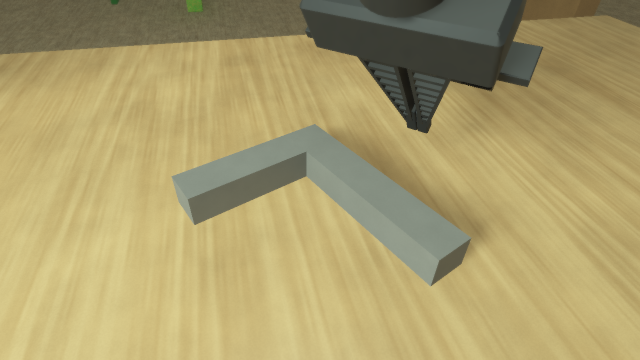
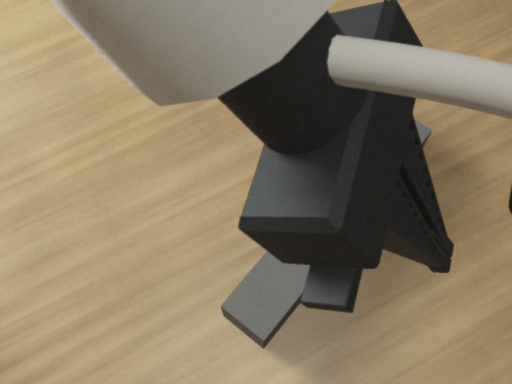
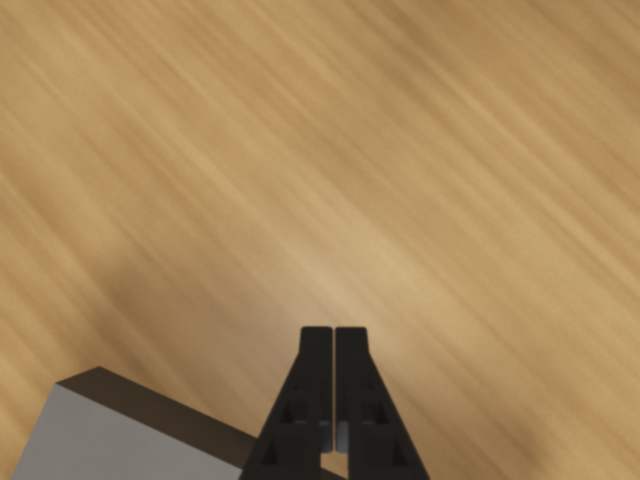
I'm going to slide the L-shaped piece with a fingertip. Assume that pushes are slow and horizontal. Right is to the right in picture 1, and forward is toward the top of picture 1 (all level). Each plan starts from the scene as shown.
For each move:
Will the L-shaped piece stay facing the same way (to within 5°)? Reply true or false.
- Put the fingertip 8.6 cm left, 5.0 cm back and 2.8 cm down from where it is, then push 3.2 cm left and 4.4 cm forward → false
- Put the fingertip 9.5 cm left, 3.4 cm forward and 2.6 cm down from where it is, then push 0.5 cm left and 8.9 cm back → false
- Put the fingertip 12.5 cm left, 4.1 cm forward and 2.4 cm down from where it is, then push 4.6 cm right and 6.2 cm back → true
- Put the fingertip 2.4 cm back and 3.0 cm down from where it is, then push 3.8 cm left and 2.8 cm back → false
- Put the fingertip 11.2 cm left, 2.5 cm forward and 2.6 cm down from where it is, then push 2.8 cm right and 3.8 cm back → true
